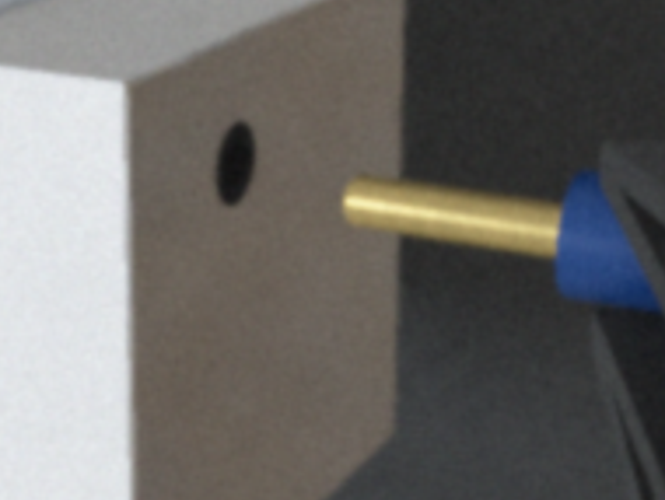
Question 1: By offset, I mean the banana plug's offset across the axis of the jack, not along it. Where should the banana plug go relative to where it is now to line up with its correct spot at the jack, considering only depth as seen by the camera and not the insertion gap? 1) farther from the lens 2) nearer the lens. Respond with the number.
1
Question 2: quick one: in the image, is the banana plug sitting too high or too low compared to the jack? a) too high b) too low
b
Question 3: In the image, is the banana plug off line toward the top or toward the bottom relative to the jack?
Toward the bottom
